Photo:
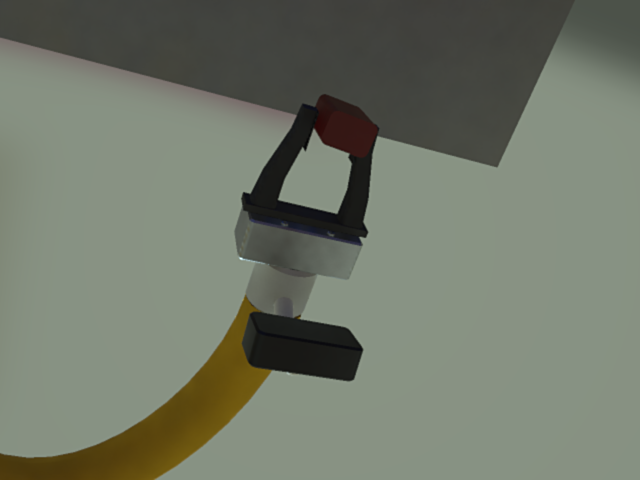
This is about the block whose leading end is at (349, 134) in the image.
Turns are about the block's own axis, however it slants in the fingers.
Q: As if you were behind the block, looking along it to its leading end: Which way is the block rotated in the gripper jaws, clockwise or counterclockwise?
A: counterclockwise

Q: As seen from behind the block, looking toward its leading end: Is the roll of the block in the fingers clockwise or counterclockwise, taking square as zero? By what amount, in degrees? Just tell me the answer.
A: 5° counterclockwise

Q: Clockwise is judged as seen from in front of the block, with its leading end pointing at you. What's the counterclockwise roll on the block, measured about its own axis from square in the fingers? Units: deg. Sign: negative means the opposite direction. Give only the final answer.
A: -5
